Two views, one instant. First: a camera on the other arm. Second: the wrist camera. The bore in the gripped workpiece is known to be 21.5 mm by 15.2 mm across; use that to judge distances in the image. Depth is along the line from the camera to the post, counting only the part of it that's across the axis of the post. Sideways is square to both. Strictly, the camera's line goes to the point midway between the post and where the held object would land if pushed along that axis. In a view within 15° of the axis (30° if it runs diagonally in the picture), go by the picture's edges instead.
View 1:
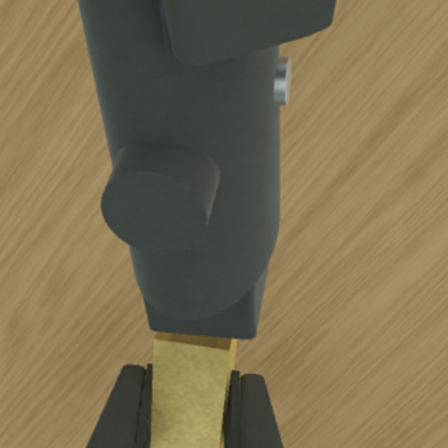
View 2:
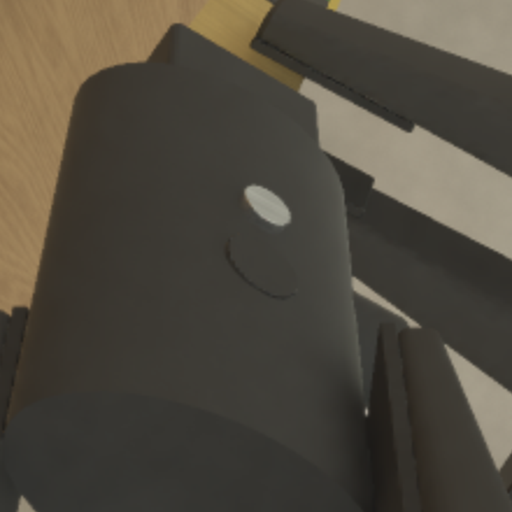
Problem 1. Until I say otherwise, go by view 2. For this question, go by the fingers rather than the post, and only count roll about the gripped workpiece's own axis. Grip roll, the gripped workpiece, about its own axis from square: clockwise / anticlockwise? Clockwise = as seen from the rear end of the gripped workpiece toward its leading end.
Clockwise
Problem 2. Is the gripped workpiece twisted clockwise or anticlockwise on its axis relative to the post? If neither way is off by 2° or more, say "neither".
neither
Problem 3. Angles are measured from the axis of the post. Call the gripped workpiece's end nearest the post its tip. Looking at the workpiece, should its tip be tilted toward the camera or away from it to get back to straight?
away
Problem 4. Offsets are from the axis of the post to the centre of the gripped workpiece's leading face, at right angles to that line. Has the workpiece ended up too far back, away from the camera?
No
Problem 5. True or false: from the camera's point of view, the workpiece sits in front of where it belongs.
True
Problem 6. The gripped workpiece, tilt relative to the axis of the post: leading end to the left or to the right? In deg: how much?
Left, 13°
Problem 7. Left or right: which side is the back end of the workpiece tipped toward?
Right
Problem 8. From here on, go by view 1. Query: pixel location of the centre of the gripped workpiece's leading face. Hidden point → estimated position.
(213, 284)
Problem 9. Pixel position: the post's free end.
(200, 313)
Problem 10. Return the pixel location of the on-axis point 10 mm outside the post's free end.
(203, 270)
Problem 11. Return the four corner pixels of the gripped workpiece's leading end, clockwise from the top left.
(176, 233), (273, 240), (255, 341), (147, 331)
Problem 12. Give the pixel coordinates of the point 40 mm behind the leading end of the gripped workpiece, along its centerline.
(195, 103)
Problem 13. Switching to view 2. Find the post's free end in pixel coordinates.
(213, 106)
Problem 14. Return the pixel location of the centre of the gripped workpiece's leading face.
(213, 110)
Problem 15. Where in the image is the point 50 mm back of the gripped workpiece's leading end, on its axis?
(204, 309)
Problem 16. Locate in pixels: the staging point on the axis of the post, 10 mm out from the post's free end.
(202, 125)
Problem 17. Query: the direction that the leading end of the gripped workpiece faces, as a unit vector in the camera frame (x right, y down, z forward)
[0.02, -0.57, 0.82]
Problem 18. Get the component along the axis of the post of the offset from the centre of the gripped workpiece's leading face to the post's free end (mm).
7 mm
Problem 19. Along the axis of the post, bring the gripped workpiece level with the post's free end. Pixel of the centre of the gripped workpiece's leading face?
(221, 96)
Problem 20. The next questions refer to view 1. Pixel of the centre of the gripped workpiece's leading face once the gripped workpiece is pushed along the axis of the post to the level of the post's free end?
(210, 315)
